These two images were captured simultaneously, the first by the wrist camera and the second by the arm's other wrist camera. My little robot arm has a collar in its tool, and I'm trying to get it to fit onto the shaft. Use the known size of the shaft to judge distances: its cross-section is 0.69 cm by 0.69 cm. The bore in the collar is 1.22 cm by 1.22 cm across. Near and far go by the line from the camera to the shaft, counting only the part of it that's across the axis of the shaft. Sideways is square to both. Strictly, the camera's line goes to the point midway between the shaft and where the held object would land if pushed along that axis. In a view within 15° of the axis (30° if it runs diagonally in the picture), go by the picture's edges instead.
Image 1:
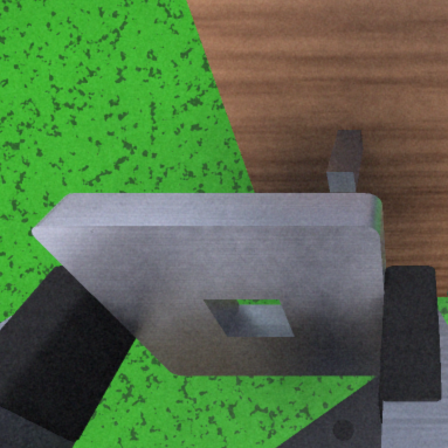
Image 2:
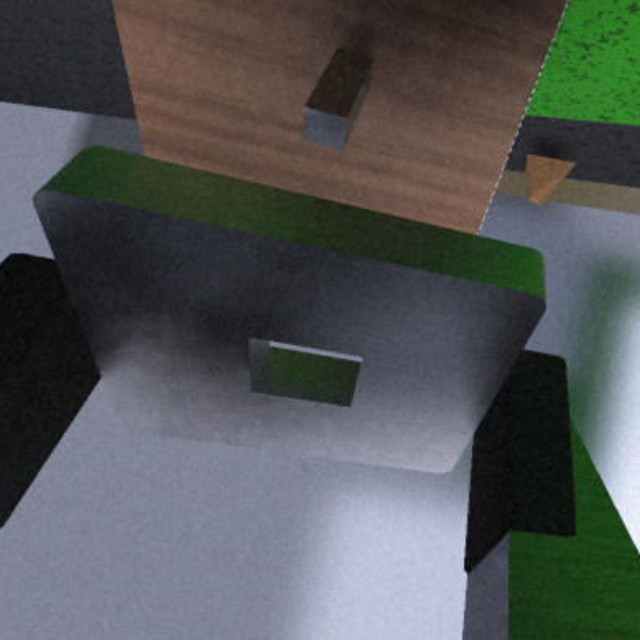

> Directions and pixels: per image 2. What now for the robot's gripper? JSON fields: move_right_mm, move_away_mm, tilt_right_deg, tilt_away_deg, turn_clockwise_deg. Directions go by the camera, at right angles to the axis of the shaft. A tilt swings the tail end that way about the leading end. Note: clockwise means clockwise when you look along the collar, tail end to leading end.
{"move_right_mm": -9.8, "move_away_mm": -1.8, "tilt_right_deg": 0, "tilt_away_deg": 1, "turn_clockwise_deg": 0}
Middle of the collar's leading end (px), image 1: (262, 286)
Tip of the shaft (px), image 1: (341, 182)
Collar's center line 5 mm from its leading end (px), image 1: (254, 310)
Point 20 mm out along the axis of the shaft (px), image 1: (329, 238)
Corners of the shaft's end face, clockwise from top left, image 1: (326, 171), (353, 171), (355, 192), (330, 192)
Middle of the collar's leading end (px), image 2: (320, 328)
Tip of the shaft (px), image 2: (324, 129)
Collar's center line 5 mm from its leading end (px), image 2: (308, 362)
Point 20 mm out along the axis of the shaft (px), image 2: (285, 209)
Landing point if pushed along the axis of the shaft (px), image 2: (377, 159)
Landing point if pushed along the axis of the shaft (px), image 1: (303, 171)
